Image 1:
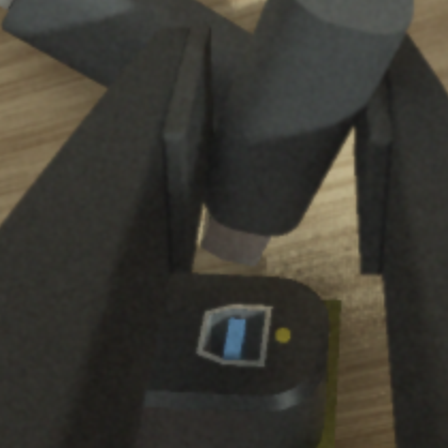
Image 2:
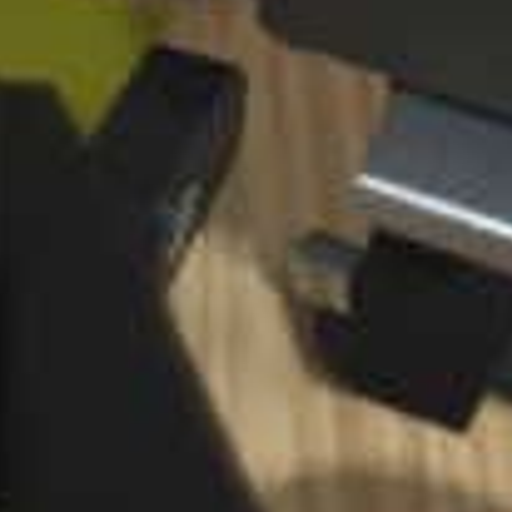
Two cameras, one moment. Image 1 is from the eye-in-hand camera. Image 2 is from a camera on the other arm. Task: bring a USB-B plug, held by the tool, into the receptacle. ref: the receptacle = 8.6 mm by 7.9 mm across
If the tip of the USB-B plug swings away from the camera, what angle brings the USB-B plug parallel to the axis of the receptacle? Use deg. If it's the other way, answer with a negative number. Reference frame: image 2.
-20.7

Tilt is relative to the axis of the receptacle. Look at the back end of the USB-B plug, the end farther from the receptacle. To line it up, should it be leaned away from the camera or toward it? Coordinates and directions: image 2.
Away
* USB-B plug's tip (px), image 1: [230, 233]
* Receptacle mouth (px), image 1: [234, 333]
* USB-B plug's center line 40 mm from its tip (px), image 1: [328, 24]
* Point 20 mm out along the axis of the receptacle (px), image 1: [230, 227]
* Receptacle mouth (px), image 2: [183, 219]
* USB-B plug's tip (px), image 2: [302, 256]
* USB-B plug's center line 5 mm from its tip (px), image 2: [330, 268]
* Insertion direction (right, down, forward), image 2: [-0.92, -0.26, 0.31]
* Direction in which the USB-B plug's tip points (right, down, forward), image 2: [-0.73, -0.26, 0.63]
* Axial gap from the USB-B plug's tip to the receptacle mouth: 18.9 mm
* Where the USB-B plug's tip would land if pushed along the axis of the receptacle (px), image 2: [184, 219]
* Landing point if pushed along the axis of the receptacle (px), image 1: [234, 333]
